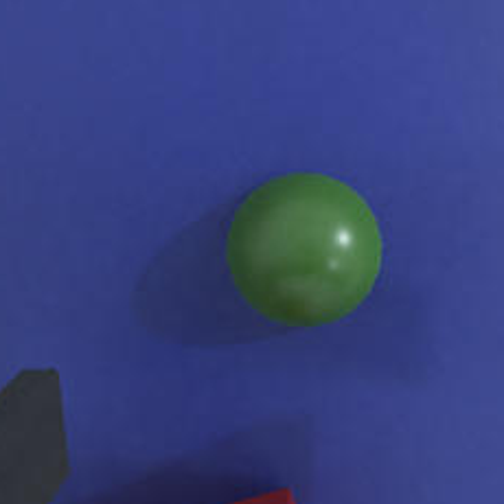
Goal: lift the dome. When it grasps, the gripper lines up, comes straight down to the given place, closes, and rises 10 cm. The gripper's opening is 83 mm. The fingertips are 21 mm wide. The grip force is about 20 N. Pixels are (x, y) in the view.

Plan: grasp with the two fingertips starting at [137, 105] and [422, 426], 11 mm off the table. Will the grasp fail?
Yes
